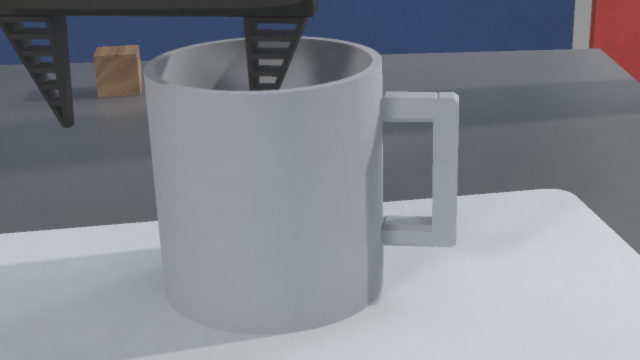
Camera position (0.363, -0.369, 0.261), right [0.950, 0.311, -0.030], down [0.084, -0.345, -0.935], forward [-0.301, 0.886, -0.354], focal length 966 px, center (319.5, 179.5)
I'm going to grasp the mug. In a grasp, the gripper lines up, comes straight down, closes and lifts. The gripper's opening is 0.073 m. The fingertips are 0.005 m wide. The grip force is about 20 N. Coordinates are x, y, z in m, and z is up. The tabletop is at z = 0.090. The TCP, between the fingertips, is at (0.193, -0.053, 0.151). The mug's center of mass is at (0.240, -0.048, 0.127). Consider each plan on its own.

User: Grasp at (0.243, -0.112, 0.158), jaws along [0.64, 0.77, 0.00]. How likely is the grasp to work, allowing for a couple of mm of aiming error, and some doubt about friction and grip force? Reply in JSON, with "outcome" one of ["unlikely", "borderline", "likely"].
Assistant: {"outcome": "unlikely"}

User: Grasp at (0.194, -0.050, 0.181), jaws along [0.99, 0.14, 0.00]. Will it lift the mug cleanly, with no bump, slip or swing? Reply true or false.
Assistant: false

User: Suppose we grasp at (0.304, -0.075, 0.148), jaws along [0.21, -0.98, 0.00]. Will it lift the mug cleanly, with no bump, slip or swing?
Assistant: No.

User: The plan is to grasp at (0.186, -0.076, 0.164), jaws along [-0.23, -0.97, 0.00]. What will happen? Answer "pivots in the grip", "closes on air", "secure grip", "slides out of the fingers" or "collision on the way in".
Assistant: collision on the way in
